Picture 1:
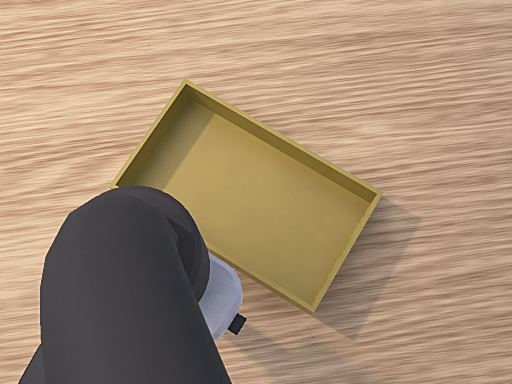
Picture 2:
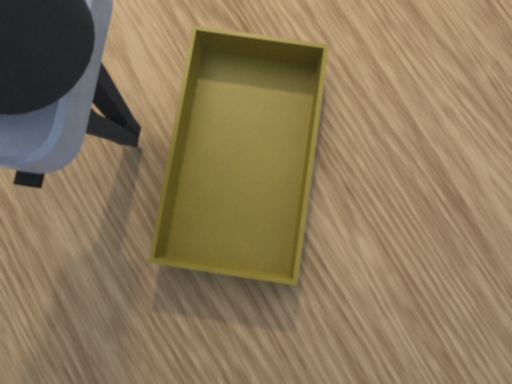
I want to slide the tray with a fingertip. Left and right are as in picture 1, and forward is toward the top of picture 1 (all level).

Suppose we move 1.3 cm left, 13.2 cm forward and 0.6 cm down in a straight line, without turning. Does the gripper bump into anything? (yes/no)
yes
